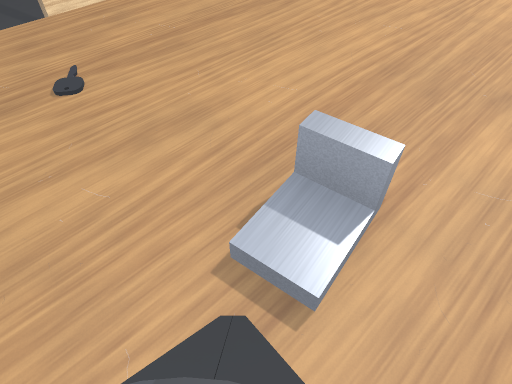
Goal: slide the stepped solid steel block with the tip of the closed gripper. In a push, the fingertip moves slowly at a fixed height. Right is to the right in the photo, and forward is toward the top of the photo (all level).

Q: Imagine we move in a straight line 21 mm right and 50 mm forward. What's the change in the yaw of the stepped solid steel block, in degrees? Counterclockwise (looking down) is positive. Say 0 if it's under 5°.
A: -10

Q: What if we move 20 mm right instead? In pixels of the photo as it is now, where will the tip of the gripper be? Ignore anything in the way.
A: [279, 322]

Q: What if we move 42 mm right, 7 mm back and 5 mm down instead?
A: [332, 343]
